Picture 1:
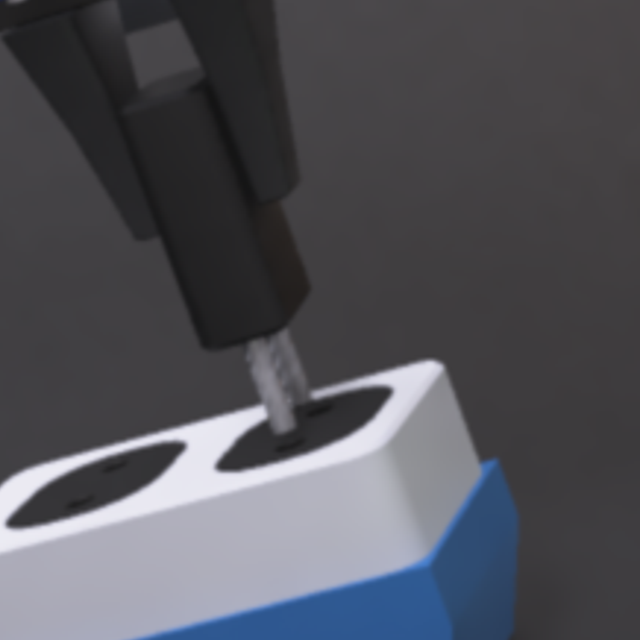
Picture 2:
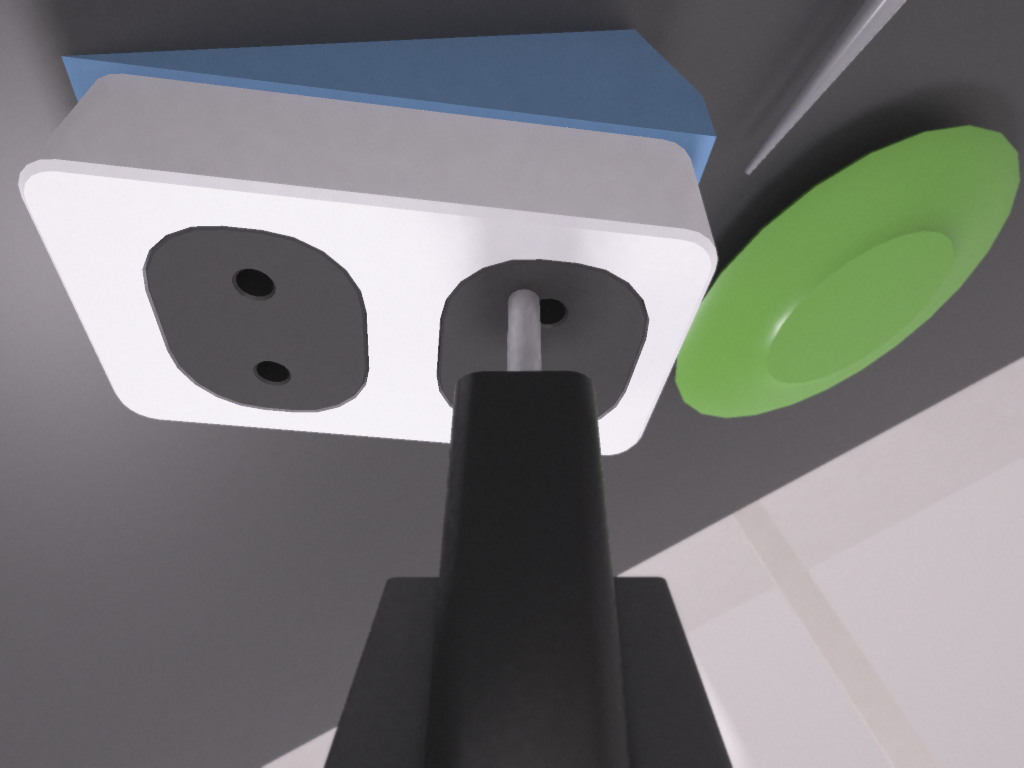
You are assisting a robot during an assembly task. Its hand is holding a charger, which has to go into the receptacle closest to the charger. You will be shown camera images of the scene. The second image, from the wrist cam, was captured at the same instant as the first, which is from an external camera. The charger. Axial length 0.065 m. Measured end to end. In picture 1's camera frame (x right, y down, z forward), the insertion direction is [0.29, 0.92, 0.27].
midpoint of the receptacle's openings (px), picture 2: [538, 357]
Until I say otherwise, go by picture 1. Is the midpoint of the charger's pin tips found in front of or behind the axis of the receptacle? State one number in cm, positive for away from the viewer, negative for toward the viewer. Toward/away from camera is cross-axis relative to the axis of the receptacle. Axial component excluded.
0.43
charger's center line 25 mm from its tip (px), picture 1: [248, 291]
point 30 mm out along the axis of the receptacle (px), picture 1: [247, 276]
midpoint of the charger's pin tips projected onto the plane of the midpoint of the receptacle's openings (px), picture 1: [297, 424]
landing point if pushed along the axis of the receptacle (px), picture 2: [524, 340]
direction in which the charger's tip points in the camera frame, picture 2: [0.01, -0.74, 0.67]
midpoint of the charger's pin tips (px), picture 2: [524, 346]
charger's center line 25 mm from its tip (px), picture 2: [525, 486]
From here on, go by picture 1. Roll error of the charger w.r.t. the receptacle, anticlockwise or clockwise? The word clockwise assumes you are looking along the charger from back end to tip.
anticlockwise
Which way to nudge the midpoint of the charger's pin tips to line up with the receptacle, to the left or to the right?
right
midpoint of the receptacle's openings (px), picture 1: [305, 427]
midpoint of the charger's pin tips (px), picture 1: [294, 417]
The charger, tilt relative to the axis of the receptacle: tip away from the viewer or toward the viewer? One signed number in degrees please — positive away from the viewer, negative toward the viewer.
-1
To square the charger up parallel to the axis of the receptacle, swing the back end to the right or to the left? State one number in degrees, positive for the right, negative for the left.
-1
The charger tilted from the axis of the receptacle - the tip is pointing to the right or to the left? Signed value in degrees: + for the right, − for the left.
-1
